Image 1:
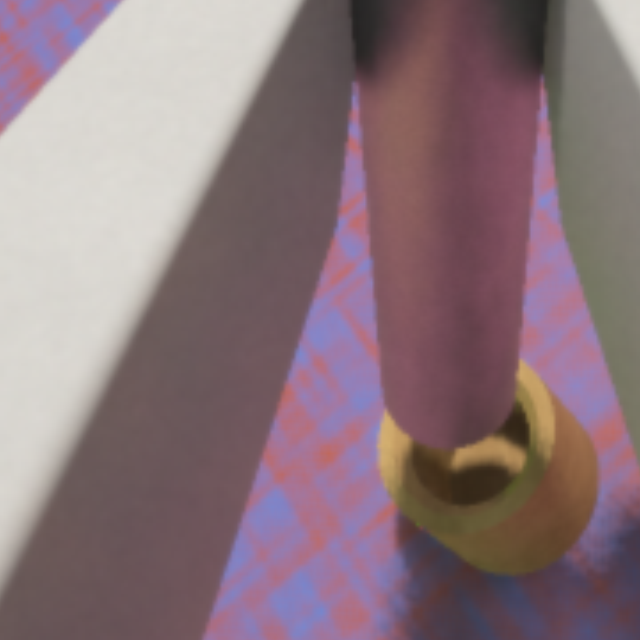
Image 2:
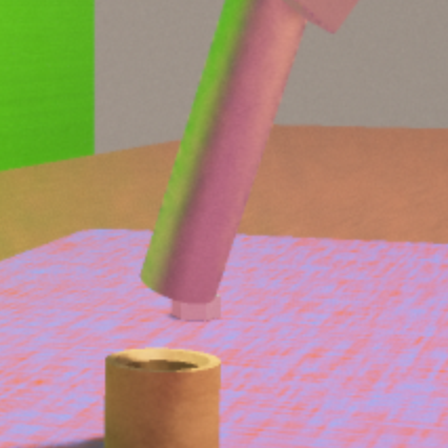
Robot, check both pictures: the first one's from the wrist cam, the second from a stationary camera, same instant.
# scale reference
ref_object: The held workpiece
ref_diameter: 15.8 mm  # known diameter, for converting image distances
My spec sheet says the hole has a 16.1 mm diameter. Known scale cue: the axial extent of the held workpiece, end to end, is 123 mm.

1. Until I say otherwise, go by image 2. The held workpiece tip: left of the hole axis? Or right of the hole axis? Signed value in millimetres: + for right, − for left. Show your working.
Leading end at (177, 285), hole at (162, 359)
Gap along the axis ≈ 16.2 mm
Pushed straight in, it lands at (177, 363)
Its miss has a component of 14.8 px right
Scale that way ≈ 4.92 px/mm
Offset = 14.8 / 4.92 = 3.0 mm
Answer: +3.0
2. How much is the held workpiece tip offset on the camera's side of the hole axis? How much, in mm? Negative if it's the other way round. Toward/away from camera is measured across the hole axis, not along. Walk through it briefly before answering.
Image 2: leading end at (177, 285), hole at (162, 359)
Image 1: leading end at (449, 383), hole at (464, 436)
Let g be the gap along the axis, d the offset away from image 2's camera, and s the offset to the right in image 2
s ≈ 3.0 mm
In image 2 it looks 15.3 mm out along the axis: 0.98 g + 0.21 d = 15.3
In image 1 it looks 5.3 mm out along the axis: 0.46 g + 0.88 d + 0.09 s = 5.3
Solving: g = 16.2 mm, d = -2.8 mm
Answer: +2.8
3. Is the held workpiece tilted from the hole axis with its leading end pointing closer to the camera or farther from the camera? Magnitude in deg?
14 degrees farther
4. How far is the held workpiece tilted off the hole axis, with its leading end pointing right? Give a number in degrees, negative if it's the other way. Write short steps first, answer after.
Leading end at (177, 285)
50 mm back along its center line: (251, 56)
If it were straight, that would be at (179, 38)
The difference has a component of 69.9 px right
At about 5.2 px/mm, that's 69.9 / 5.2 = 13.4 mm
Its rear end leans asin(13.4 / 50) = 16° that way, so its leading end points left
Answer: -16
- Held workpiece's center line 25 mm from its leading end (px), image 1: (449, 280)
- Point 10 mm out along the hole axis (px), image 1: (435, 409)
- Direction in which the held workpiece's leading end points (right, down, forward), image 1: [0.00, 0.65, 0.76]
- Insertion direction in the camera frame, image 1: [0.36, 0.56, 0.75]
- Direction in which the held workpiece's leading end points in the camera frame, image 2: [-0.21, 0.89, 0.40]
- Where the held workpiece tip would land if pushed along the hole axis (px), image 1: (495, 427)
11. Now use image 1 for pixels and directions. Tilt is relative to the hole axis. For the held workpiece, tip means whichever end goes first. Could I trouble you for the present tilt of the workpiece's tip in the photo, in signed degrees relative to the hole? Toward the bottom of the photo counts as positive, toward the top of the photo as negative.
+3°
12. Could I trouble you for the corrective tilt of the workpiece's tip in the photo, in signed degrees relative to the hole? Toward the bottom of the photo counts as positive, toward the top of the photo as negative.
-3°
